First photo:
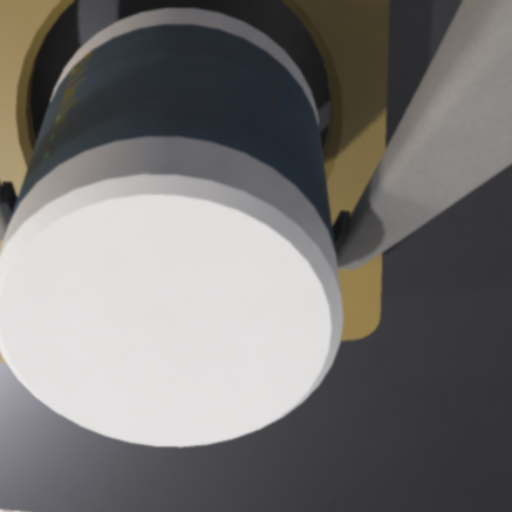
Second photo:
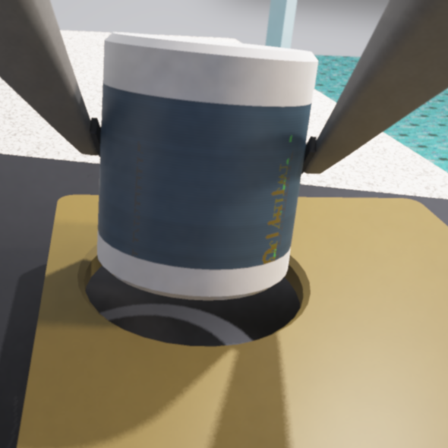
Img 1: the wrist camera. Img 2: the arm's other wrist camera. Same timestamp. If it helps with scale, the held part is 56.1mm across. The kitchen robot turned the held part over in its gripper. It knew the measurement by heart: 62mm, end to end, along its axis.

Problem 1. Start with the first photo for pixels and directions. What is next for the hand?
Tilt the held part's rear end 8 degrees nearer to the camera, pivoting on its leading end. Then guide it straight in.
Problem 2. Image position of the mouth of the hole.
(178, 128)
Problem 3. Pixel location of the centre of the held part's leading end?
(183, 137)
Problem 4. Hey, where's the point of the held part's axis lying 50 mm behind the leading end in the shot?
(169, 287)
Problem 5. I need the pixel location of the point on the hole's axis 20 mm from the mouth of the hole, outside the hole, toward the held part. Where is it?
(175, 165)
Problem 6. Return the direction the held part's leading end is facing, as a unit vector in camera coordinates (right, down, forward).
[0.04, -0.68, 0.74]
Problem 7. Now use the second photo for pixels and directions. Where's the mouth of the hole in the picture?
(195, 273)
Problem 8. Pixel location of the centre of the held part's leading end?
(192, 261)
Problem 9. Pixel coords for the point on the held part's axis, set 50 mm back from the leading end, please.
(208, 90)
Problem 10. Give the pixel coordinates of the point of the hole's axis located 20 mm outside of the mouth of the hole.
(200, 213)
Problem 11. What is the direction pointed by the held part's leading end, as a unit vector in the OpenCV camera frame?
[-0.09, 0.94, 0.32]
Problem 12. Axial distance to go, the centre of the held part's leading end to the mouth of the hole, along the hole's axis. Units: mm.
3.8 mm
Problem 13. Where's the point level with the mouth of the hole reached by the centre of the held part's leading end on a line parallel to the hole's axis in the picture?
(191, 272)
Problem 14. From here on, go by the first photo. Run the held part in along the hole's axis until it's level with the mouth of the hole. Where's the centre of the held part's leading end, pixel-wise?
(184, 131)
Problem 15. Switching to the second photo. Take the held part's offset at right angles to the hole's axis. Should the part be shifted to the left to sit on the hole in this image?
No
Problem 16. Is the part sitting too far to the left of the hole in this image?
Yes
